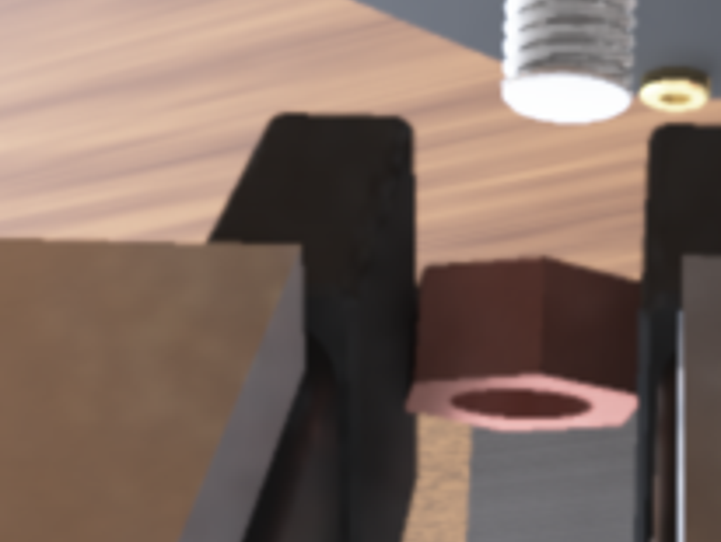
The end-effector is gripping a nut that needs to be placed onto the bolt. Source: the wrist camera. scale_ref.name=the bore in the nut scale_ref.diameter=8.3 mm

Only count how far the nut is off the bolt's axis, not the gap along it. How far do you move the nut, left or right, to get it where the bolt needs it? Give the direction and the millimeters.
2 mm right
